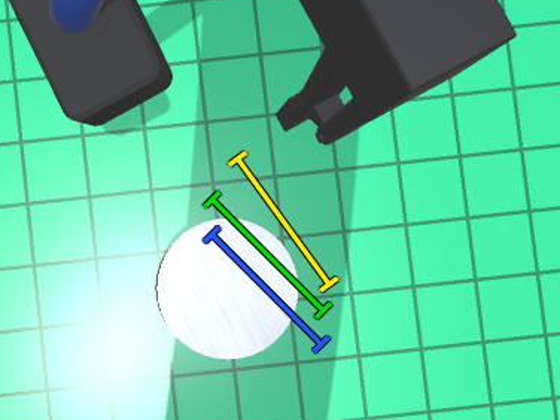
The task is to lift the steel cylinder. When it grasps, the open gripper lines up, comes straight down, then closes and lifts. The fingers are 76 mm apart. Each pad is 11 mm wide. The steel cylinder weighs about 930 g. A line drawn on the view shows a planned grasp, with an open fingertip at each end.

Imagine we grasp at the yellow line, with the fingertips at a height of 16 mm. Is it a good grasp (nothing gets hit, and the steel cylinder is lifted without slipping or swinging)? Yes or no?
No
